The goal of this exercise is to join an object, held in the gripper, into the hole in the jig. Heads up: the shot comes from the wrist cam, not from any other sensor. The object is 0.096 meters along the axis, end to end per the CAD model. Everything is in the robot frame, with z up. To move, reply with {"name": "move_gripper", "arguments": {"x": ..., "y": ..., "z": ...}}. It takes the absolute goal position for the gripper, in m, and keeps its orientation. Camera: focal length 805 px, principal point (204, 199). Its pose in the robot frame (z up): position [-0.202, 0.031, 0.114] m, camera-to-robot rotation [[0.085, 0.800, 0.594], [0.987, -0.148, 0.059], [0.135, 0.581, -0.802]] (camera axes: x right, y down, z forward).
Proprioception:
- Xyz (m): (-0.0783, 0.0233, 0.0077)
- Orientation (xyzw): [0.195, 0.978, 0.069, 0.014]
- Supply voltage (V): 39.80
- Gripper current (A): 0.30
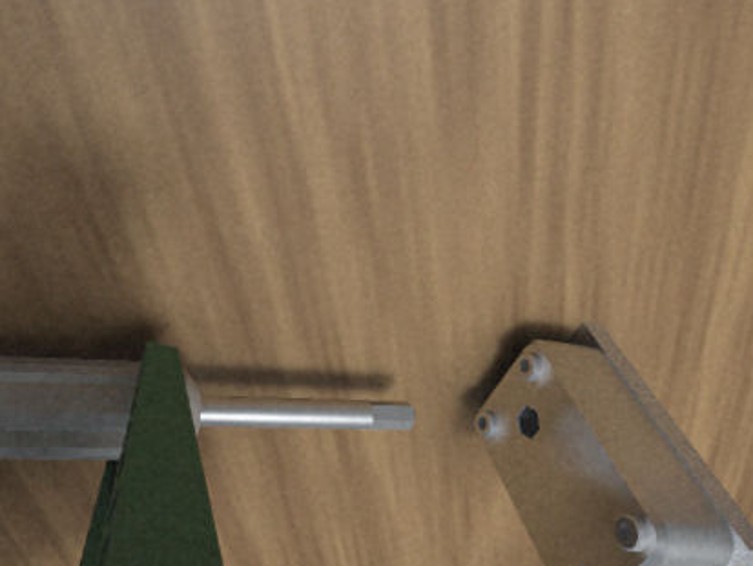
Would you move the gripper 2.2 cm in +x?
{"name": "move_gripper", "arguments": {"x": -0.0563, "y": 0.0233, "z": 0.0077}}
